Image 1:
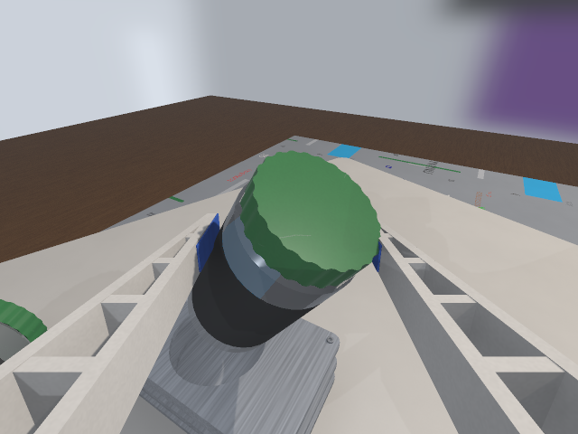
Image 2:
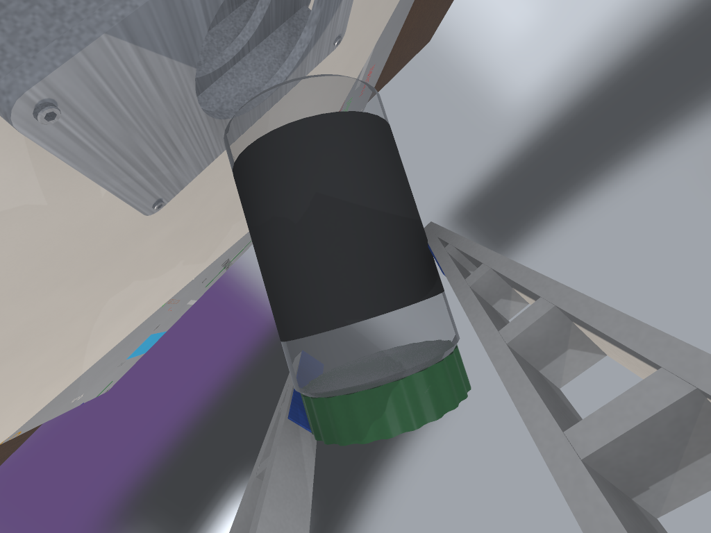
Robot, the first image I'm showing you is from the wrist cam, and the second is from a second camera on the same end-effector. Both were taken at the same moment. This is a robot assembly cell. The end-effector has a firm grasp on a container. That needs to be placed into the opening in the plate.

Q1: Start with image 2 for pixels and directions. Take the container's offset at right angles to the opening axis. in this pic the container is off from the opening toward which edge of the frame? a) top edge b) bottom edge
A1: b
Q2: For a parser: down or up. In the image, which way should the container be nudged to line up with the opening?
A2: up
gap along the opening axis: 20.3 mm
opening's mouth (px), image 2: [266, 44]
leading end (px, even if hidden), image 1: [235, 303]
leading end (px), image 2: [304, 124]
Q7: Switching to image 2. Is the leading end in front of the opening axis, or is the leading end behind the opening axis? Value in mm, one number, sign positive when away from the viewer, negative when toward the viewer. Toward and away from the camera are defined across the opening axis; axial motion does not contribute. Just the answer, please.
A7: 8.1
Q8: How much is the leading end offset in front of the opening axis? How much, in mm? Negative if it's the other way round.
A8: -8.1
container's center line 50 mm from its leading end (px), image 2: [349, 271]
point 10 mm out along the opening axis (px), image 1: [216, 326]
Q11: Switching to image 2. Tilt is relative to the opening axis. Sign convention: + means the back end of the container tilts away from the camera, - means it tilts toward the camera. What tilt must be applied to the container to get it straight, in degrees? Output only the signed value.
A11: +18
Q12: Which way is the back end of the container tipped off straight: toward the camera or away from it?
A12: The back end is tipped toward the camera.
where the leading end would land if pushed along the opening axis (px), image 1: [238, 327]
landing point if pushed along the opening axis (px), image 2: [256, 79]
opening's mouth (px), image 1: [218, 338]
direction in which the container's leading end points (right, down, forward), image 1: [-0.44, 0.56, 0.70]
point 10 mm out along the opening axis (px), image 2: [292, 69]
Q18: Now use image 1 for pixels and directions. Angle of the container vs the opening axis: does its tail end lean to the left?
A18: no
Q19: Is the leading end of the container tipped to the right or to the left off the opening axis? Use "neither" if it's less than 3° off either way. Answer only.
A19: left
